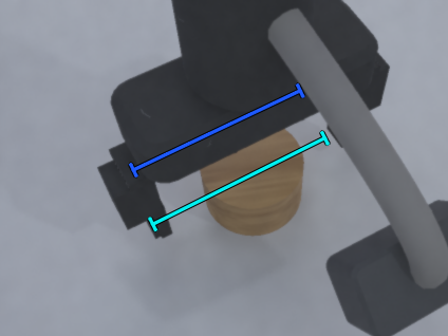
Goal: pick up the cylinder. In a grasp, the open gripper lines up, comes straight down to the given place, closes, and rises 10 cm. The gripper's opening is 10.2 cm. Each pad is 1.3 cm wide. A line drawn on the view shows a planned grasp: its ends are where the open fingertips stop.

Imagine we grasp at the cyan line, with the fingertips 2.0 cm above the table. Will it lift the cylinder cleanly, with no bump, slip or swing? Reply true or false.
true
